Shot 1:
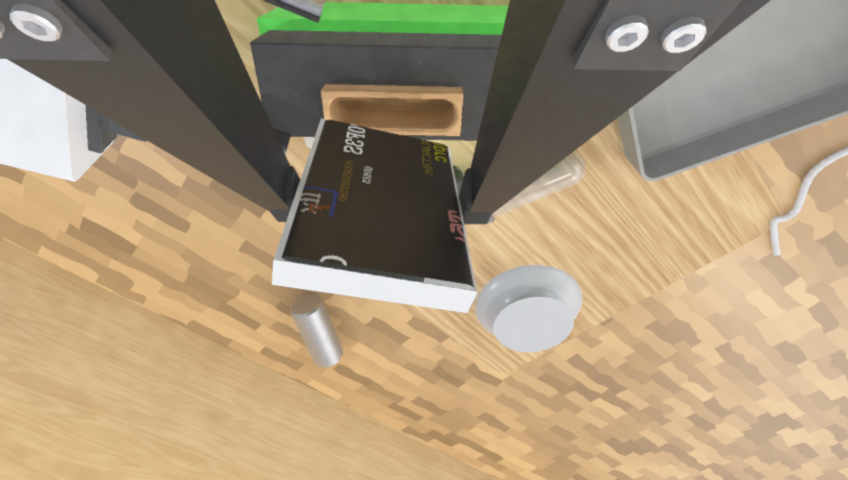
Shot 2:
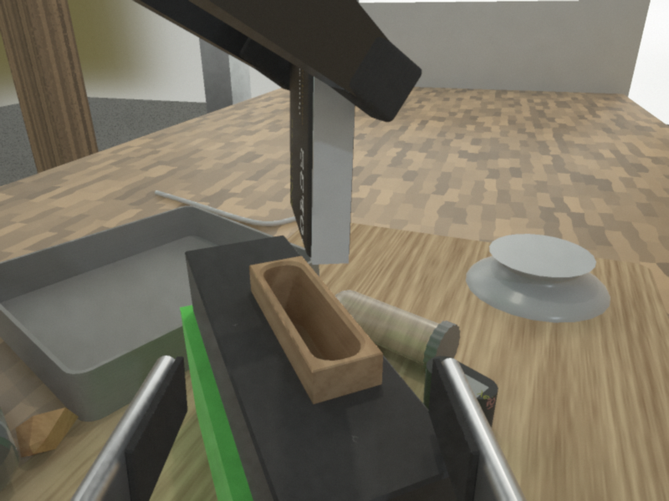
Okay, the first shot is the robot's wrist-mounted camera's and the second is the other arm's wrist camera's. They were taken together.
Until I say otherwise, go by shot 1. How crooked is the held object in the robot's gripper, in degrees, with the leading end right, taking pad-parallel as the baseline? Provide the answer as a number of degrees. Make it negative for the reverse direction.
-2
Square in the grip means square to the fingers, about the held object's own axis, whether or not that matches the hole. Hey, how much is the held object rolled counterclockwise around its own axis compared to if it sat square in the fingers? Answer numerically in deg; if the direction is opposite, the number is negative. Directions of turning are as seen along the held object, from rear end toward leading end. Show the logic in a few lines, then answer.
Across its leading end, its midline runs from (321, 128) to (446, 155)
Square in the fingers, that would run from (321, 142) to (449, 142)
So it's rolled about 13° clockwise
=> -13
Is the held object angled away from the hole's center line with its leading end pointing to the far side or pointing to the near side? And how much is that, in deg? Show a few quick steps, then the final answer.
If it were straight, the held object would be seen about 24° from end-on
It's seen about 26° from end-on
Its rear end leans 26 - 24 = 2° to the far side, so its leading end points to the near side
=> 2° to the near side
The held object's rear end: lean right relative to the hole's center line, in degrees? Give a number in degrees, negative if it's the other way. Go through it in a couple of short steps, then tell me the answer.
Leading end at (385, 142)
50 mm back along its center line: (382, 205)
If it were straight, that would be at (374, 198)
The difference has a component of 9.8 px right
At about 2.82 px/mm, that's 9.8 / 2.82 = 3.5 mm
Its rear end leans asin(3.5 / 50) = 4° that way, so its leading end points left
=> +4
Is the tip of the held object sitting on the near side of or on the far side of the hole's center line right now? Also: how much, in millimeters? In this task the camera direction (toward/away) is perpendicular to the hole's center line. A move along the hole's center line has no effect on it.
3.6 mm to the far side
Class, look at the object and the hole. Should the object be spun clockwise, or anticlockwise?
anticlockwise
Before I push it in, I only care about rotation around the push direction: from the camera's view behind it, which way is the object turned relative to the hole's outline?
Clockwise
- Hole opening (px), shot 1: (392, 114)
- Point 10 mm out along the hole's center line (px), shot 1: (390, 121)
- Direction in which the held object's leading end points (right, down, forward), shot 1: [-0.03, -0.63, 0.77]
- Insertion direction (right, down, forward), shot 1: [0.02, -0.59, 0.81]
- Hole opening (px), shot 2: (306, 302)
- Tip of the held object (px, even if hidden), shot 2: (315, 227)
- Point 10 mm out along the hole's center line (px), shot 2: (305, 275)
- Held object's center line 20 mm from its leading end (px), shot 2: (316, 163)
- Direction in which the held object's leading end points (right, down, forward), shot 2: [-0.03, 0.93, 0.36]
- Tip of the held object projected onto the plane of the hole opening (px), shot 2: (317, 301)
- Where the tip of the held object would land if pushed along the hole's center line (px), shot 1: (390, 121)
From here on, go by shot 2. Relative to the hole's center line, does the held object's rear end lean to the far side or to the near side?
Far side
